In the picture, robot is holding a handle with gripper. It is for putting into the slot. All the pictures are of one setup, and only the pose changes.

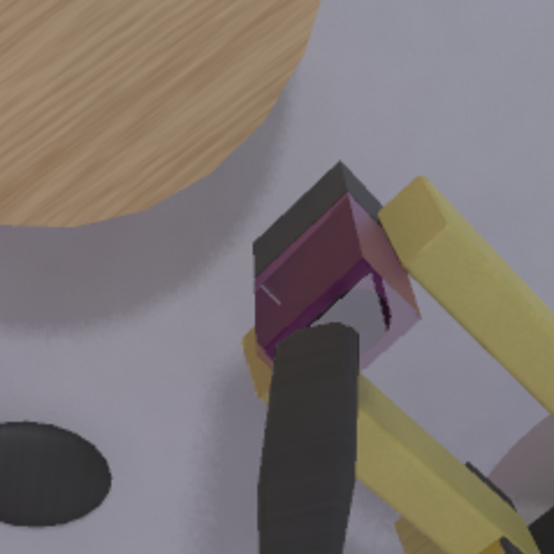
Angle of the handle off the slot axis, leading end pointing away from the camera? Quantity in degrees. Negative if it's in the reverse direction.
-5
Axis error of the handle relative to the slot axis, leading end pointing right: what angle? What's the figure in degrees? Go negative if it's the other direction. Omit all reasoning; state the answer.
+6
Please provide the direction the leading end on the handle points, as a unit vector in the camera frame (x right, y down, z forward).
[0.06, -0.60, 0.79]

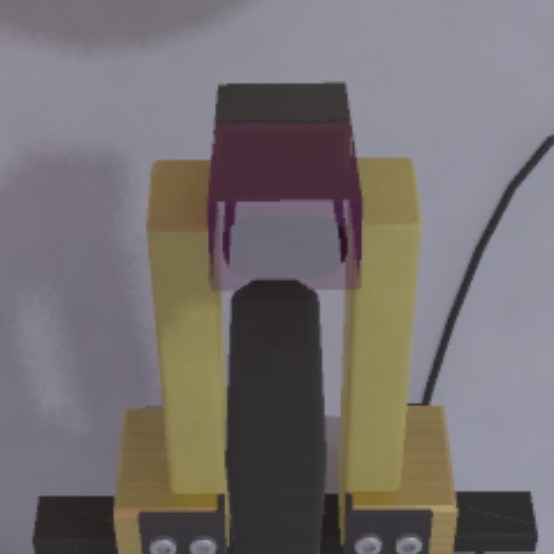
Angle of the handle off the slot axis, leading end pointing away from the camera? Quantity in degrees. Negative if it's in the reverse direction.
-6
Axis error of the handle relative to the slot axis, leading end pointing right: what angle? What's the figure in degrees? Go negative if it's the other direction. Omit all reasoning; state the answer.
0
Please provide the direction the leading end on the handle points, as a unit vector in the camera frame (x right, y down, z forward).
[0.00, -0.68, 0.73]

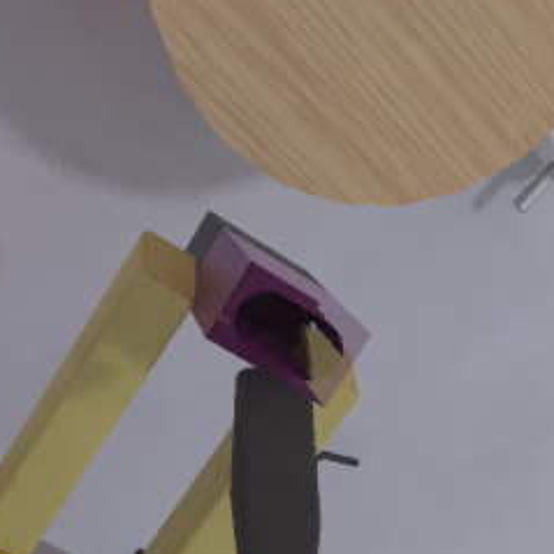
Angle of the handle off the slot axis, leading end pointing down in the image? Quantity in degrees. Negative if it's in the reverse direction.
-8
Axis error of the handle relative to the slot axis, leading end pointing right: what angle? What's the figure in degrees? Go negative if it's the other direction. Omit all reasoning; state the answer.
+9
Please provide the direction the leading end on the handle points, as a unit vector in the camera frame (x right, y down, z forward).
[0.00, -0.51, 0.86]

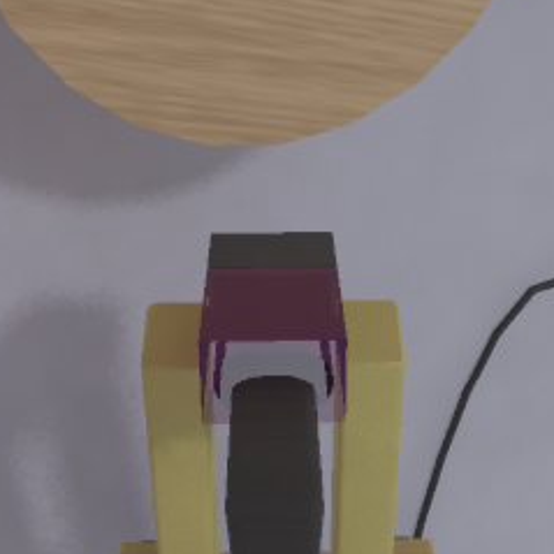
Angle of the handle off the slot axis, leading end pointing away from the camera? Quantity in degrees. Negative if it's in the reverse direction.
0
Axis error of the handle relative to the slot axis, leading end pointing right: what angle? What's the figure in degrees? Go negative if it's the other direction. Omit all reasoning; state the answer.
0
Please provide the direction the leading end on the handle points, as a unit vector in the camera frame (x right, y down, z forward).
[0.00, -0.51, 0.86]

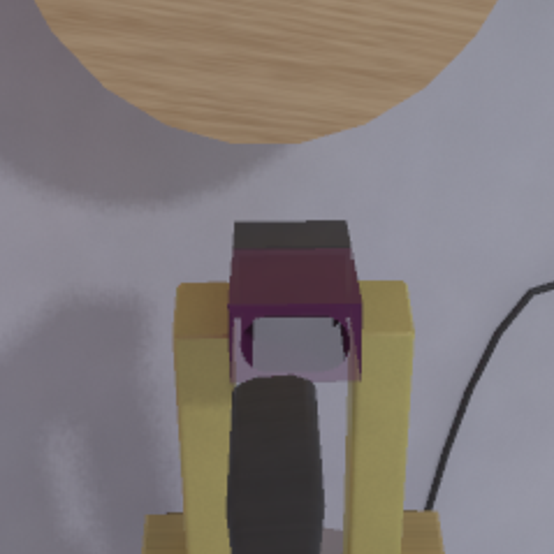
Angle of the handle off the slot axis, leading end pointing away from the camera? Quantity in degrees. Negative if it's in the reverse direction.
-2
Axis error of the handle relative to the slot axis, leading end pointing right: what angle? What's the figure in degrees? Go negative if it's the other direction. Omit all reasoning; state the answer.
0
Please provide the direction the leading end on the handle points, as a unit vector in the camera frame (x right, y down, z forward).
[0.00, -0.51, 0.86]

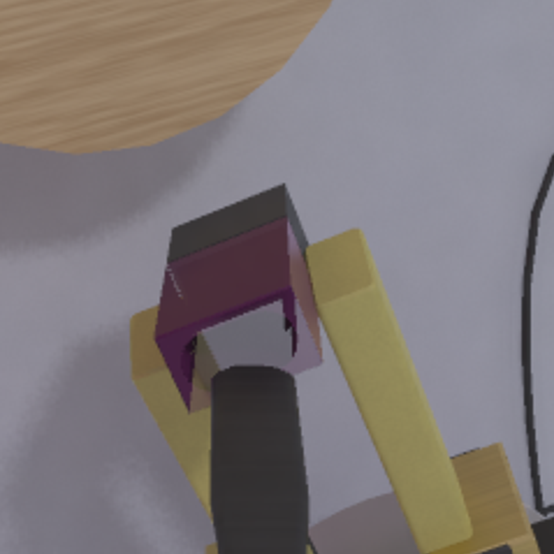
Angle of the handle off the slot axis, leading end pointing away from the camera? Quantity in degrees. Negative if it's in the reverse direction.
-1
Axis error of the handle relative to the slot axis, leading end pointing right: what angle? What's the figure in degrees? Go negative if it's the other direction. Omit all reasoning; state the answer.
-1
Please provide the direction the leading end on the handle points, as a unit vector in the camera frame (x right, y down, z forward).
[-0.03, -0.53, 0.85]
